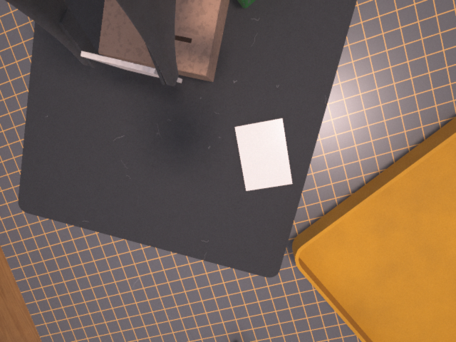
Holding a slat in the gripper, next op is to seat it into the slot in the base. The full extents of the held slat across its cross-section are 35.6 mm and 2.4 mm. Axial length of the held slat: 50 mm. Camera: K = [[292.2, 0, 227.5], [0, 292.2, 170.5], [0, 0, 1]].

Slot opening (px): (164, 35)
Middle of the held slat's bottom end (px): (154, 74)
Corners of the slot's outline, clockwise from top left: (138, 27), (192, 38), (191, 43), (137, 32)
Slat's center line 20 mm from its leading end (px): (142, 70)
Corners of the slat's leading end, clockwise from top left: (127, 66), (182, 79), (181, 83), (127, 70)
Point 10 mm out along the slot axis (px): (159, 30)
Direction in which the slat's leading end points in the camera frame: [0.10, -0.21, 0.97]
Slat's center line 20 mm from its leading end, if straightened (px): (142, 68)
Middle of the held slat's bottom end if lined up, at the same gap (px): (159, 30)
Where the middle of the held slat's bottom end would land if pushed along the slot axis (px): (159, 76)

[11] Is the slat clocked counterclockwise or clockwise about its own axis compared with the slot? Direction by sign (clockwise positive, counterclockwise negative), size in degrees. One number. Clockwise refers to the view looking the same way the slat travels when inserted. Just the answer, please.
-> 1

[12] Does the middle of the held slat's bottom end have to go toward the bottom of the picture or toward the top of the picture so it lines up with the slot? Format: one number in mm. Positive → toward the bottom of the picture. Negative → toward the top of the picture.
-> -25.6

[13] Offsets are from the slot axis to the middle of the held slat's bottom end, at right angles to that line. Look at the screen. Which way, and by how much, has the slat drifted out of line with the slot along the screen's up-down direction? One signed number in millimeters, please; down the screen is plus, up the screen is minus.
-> +25.6 mm

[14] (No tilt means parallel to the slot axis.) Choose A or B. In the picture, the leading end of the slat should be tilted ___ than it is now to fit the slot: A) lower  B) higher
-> A

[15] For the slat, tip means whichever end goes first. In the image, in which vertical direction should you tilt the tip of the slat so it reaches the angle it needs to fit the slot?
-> Down

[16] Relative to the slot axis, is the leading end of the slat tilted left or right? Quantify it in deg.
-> 1° left
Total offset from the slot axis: 25.9 mm
